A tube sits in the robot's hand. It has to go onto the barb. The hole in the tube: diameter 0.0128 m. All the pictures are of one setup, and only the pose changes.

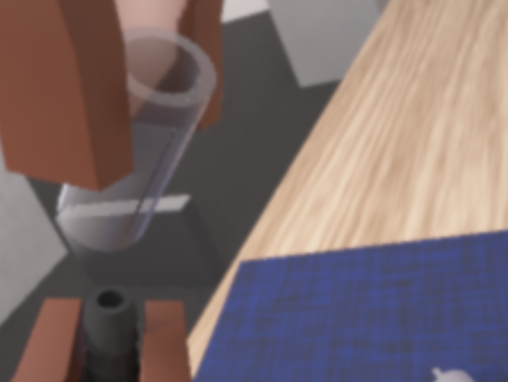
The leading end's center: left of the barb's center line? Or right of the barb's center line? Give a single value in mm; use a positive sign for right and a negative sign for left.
-1.0
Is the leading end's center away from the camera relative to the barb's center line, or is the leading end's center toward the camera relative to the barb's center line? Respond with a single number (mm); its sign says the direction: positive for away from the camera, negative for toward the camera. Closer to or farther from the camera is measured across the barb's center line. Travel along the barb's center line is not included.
-4.4
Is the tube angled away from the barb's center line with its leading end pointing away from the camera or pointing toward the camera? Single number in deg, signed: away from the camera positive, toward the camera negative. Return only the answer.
26
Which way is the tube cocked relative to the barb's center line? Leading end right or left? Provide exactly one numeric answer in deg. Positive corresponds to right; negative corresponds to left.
-14
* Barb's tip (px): (110, 299)
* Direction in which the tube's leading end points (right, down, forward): [-0.30, 0.70, 0.65]
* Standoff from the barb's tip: 24.6 mm

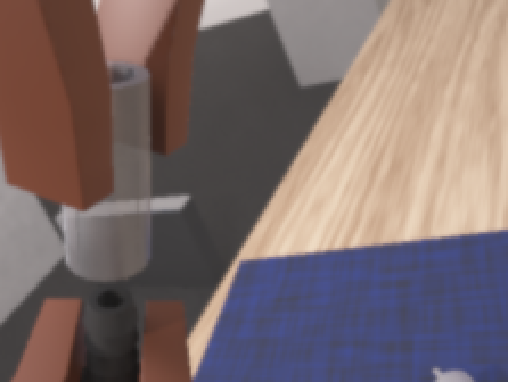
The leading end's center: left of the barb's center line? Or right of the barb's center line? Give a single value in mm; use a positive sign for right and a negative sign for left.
-0.1
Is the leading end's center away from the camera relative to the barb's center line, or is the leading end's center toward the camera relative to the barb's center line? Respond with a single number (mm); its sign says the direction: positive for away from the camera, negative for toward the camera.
0.0
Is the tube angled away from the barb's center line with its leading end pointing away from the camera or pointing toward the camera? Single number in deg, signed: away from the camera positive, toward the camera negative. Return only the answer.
0
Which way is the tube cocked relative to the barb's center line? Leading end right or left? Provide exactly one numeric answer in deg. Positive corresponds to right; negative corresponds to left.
0
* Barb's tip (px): (110, 299)
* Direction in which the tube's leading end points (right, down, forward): [-0.01, 0.95, 0.33]
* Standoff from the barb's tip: 11.2 mm

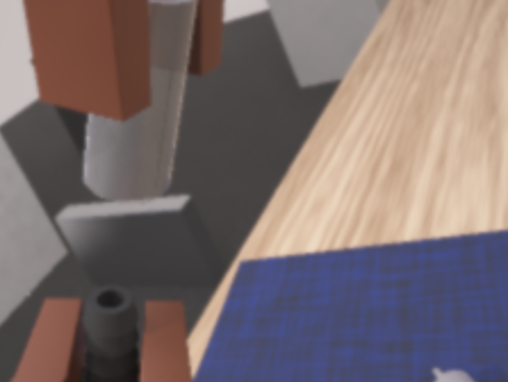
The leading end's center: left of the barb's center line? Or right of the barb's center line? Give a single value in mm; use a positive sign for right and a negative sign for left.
4.0
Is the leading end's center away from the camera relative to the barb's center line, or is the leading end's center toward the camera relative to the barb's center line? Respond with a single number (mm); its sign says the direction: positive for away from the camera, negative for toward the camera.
2.4
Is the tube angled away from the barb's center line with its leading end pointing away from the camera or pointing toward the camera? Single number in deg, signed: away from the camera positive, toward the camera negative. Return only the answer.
4
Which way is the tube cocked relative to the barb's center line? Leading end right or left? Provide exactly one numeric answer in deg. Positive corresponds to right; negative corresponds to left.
-6
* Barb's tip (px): (110, 299)
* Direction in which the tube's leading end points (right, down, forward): [-0.13, 0.92, 0.38]
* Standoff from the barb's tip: 27.9 mm

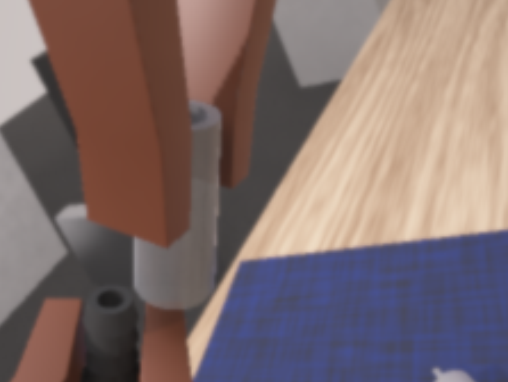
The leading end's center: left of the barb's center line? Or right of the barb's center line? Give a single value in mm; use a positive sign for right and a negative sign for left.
14.2
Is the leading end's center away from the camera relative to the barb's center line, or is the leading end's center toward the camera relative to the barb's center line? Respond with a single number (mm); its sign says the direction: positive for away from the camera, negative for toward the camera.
2.5
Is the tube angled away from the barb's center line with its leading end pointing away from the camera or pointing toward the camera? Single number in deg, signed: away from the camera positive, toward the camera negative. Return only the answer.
0
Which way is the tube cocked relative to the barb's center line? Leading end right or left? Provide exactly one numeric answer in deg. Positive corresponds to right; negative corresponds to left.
0
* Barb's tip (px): (110, 299)
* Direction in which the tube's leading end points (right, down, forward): [-0.01, 0.94, 0.33]
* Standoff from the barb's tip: 1.8 mm

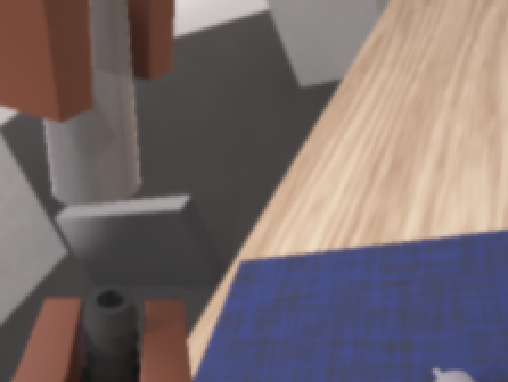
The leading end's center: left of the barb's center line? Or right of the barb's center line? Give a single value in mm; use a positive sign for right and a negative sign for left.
-2.1
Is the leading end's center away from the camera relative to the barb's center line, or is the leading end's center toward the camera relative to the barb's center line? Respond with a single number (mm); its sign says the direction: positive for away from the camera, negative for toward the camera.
1.7
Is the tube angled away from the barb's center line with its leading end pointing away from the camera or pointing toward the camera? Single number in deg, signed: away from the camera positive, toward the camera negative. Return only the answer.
-2
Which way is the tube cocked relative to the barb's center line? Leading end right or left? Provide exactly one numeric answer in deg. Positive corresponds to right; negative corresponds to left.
3
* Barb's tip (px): (110, 299)
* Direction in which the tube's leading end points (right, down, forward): [0.05, 0.95, 0.30]
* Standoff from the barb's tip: 26.9 mm

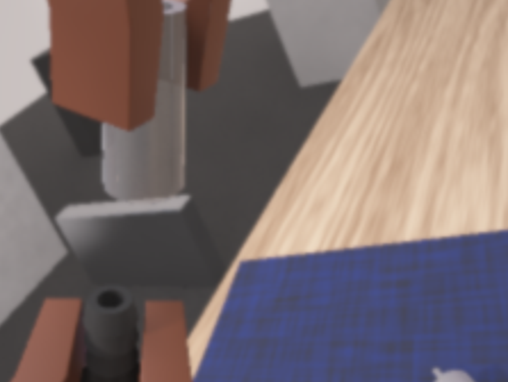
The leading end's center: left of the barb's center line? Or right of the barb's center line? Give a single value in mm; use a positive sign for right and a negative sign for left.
7.9
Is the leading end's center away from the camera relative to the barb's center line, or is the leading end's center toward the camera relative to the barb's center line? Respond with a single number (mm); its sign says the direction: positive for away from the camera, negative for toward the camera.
11.1
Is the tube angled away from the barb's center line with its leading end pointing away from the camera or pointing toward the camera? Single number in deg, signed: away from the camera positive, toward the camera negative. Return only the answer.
0
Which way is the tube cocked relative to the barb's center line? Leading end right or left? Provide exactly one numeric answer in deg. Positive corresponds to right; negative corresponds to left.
0
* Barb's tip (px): (110, 299)
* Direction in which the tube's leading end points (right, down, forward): [-0.01, 0.94, 0.33]
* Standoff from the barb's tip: 22.2 mm

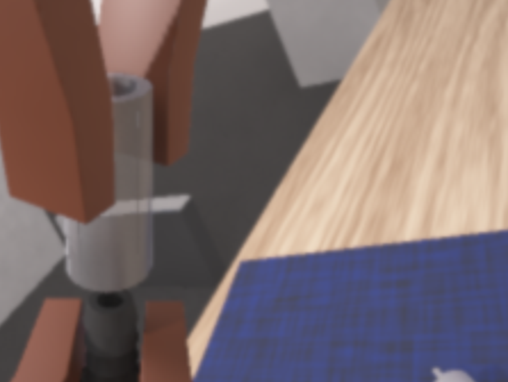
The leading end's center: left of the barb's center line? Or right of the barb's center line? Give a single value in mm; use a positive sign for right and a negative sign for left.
0.0
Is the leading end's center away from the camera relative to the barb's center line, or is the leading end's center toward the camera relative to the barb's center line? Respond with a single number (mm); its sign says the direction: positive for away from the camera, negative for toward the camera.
0.0
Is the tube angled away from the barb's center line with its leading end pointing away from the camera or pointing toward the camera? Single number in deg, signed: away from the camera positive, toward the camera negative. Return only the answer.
0
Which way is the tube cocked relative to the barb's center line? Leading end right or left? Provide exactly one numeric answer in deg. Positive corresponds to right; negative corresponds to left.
0
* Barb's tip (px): (110, 299)
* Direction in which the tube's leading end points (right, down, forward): [-0.01, 0.95, 0.33]
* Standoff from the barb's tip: 8.6 mm
